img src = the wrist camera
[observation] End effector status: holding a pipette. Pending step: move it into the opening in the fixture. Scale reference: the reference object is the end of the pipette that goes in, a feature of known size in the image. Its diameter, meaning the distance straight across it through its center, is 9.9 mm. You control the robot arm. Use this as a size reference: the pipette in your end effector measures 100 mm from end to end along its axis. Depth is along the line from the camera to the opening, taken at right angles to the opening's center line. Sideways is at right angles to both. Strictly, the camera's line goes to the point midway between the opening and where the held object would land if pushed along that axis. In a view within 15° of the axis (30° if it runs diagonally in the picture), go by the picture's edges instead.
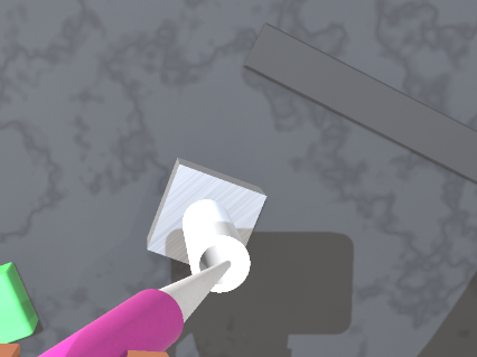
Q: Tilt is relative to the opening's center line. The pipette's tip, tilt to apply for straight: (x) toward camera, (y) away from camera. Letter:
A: x

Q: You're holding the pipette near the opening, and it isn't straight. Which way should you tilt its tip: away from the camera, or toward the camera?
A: toward

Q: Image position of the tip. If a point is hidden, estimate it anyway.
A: (227, 263)

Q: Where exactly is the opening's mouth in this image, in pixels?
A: (220, 264)

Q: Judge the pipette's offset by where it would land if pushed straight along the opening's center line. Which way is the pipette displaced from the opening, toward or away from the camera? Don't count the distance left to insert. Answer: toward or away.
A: toward

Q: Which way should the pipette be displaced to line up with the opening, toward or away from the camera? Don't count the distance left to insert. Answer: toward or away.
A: away

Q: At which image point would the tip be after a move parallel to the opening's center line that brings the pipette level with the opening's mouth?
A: (223, 252)

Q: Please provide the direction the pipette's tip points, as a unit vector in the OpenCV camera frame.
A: [0.41, -0.22, 0.88]

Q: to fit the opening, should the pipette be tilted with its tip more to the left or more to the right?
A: left

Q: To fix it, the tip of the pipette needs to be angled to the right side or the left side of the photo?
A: It needs to be angled to the left side.
